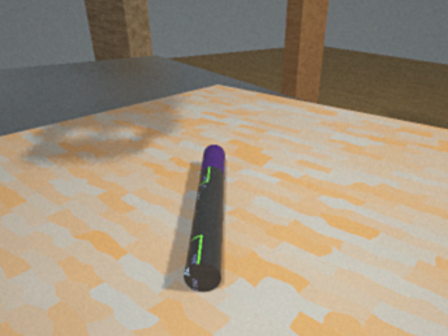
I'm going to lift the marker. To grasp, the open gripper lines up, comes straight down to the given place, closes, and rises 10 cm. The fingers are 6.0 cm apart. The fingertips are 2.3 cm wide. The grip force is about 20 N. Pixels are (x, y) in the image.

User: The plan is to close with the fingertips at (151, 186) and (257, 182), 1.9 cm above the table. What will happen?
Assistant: The fingers miss it, and close on air.
